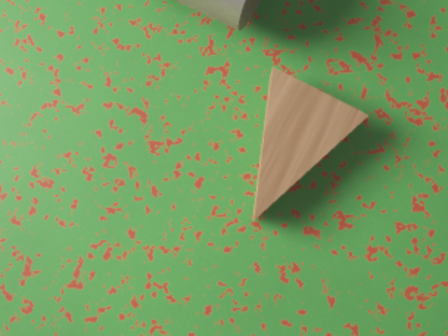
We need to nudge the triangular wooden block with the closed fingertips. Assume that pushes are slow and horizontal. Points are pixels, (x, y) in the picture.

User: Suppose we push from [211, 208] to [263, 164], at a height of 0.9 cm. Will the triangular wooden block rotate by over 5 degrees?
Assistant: Yes.
